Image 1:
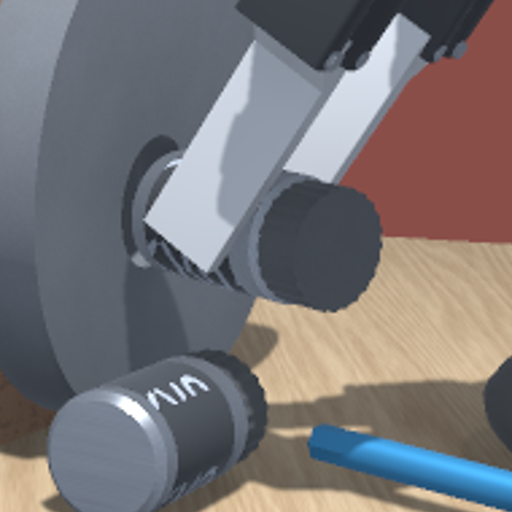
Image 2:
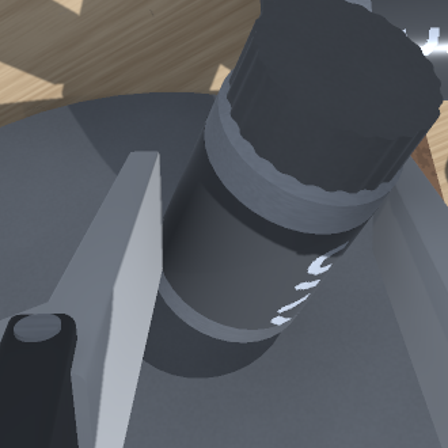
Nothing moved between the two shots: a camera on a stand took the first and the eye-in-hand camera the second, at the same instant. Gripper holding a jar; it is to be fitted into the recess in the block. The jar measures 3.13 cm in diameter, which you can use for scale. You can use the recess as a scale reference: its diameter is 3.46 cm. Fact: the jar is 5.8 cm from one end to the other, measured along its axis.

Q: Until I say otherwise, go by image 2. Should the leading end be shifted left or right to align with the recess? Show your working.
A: Leading end at [226, 273], recess at [203, 298]
Gap along the axis ≈ 8.1 mm
Pushed straight in, it lands at [228, 295]
Its miss has a component of 24.8 px right
Scale that way ≈ 4.96 px/mm
Offset = 24.8 / 4.96 = 5.0 mm
=> Left
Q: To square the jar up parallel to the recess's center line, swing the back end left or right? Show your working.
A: Leading end at [226, 273]
50 mm back along its center line: [328, 98]
If it were straight, that would be at [212, 83]
The difference has a component of 114.3 px right
At about 6.64 px/mm, that's 114.3 / 6.64 = 17.2 mm
Its back end leans asin(17.2 / 50) = 20° that way, so its leading end points left
=> Left
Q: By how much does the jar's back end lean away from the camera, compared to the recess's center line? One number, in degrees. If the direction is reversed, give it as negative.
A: -3
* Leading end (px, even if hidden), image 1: [173, 209]
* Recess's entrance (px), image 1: [154, 201]
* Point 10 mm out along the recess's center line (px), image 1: [189, 207]
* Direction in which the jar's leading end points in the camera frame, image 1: [-0.63, -0.17, 0.76]
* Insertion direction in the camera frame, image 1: [-0.86, -0.15, 0.49]
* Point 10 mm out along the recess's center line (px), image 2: [200, 269]
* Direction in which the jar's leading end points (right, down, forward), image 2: [-0.33, 0.65, 0.68]
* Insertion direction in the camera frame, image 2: [0.01, 0.69, 0.72]
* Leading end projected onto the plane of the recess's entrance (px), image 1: [145, 204]
